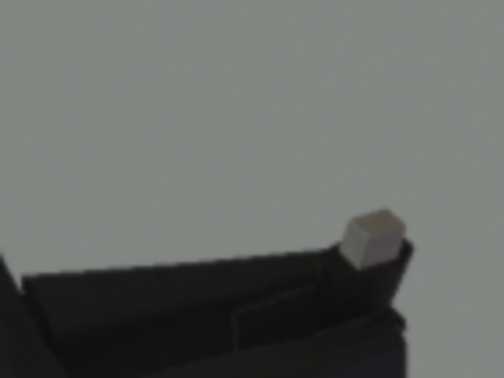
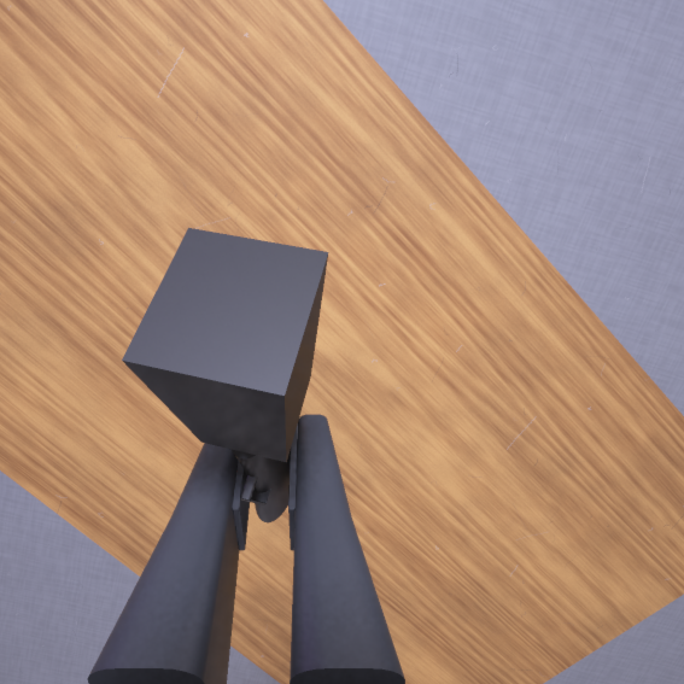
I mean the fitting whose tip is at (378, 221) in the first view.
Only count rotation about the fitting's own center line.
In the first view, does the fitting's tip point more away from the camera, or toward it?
toward

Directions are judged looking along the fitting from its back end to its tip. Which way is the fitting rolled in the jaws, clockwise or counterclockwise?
clockwise
